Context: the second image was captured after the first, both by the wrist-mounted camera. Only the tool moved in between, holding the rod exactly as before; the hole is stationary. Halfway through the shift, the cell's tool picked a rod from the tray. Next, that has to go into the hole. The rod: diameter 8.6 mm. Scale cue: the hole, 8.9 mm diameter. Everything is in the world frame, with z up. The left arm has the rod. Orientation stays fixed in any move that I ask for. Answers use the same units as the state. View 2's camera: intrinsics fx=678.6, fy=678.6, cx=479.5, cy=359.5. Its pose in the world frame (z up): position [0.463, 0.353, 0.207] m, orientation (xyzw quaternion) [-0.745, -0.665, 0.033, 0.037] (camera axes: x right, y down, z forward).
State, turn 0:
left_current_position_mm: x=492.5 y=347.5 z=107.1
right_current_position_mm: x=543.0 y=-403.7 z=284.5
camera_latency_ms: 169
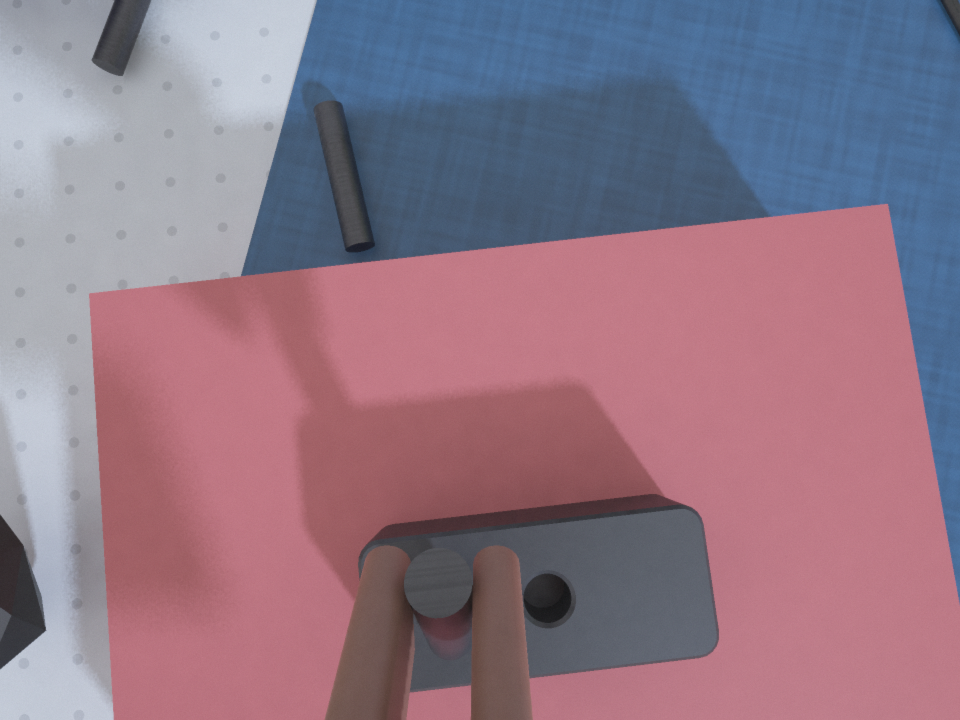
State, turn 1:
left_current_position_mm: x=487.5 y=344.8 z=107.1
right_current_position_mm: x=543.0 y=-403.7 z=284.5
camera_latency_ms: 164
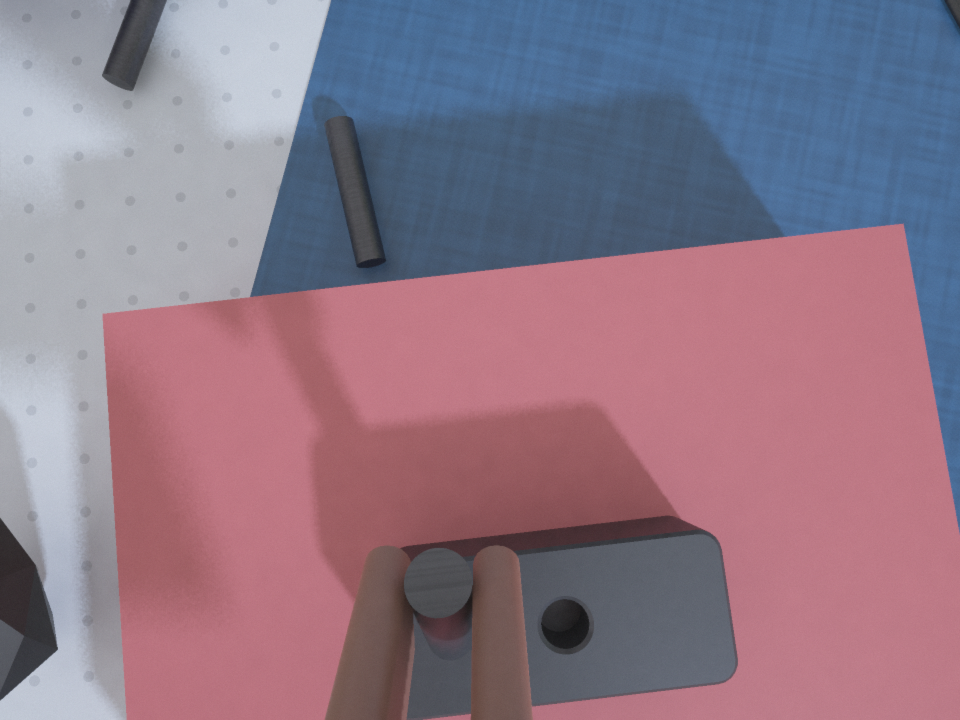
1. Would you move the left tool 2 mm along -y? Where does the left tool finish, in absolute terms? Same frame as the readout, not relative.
x=487.5 y=342.8 z=107.1
